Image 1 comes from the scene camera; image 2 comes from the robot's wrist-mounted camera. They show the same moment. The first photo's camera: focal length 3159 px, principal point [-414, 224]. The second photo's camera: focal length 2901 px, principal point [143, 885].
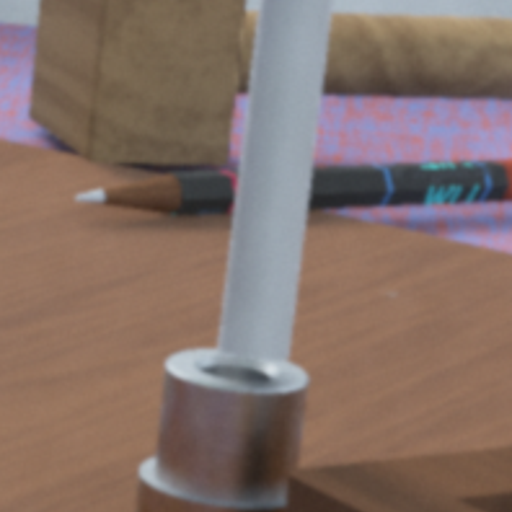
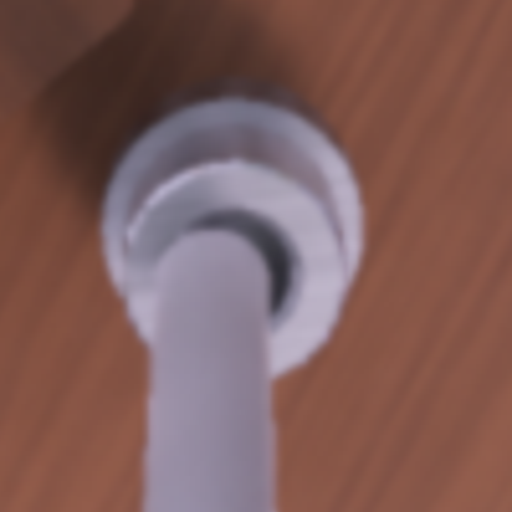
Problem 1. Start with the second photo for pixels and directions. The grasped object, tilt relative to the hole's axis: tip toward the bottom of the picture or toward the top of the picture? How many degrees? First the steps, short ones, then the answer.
Tip at [212, 283]
30 mm back along its center line: [210, 443]
If it were straight, that would be at [211, 385]
The difference has a component of 60.1 px toward the bottom of the picture
At about 12.65 px/mm, that's 60.1 / 12.65 = 4.8 mm
Its rear end leans asin(4.8 / 30) = 9° that way, so its tip points toward the top of the picture
Answer: Up, 9 deg
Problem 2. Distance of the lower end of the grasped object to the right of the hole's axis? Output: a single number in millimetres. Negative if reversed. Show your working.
Tip at [212, 283], hole at [233, 277]
Gap along the axis ≈ 2.3 mm
Pushed straight in, it lands at [212, 276]
Its miss has a component of 21.7 px to the left
Scale that way ≈ 11.62 px/mm
Offset = 21.7 / 11.62 = 1.9 mm
Answer: -1.9
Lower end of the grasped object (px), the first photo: [252, 354]
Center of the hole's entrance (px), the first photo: [237, 368]
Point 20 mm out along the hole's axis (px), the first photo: [253, 228]
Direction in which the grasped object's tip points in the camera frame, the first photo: [-0.10, 0.99, 0.09]
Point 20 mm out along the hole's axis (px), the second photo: [235, 342]
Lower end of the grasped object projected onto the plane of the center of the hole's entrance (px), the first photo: [251, 370]
